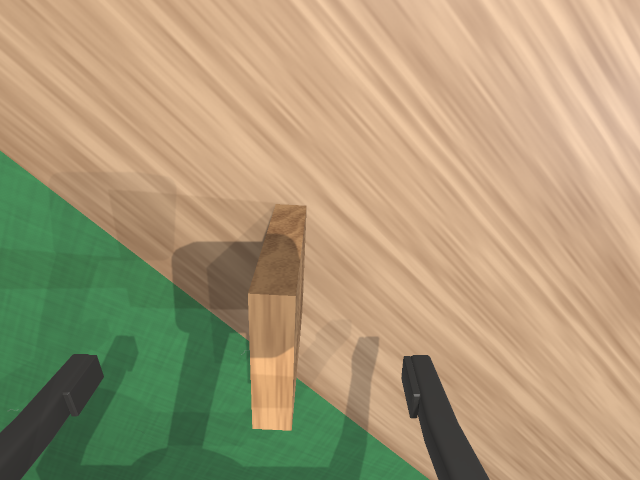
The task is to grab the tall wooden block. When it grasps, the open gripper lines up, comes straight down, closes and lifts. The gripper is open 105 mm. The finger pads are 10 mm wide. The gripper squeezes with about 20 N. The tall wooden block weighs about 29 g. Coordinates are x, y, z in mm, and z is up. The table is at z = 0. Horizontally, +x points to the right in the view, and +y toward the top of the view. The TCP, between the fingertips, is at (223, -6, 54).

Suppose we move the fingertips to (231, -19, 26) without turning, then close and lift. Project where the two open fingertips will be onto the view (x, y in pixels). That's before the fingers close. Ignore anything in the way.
(161, 341) and (408, 342)

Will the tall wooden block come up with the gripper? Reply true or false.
true

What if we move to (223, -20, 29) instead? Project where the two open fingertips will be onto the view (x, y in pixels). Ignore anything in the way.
(139, 346) and (389, 347)

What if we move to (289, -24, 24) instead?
(297, 348) and (541, 349)

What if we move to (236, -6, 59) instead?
(131, 376) and (443, 377)

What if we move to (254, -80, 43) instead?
(221, 470) and (453, 472)

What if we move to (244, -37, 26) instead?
(197, 373) and (434, 373)

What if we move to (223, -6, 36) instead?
(123, 332) and (394, 333)
